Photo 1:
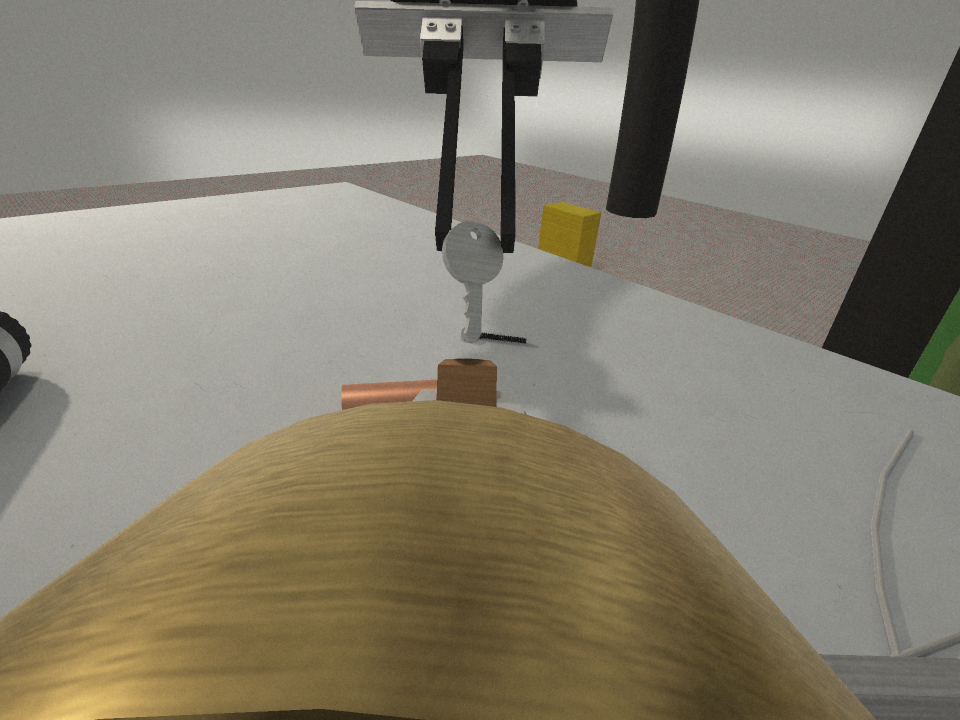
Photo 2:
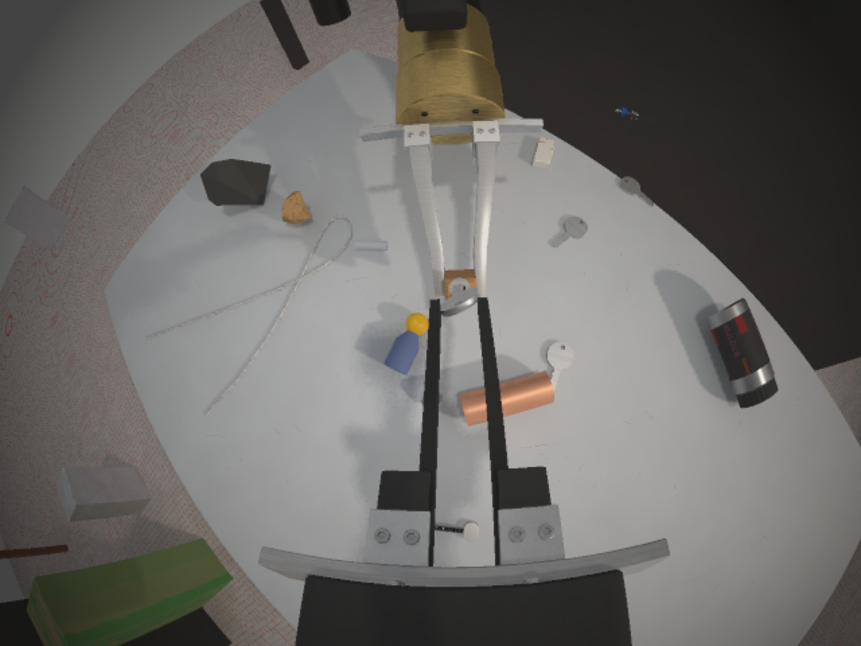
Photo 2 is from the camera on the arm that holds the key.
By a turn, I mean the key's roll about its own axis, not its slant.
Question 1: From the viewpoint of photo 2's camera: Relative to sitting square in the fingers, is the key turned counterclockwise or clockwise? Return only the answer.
Counterclockwise
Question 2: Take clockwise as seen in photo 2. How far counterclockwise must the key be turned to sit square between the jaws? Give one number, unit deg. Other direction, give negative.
-25
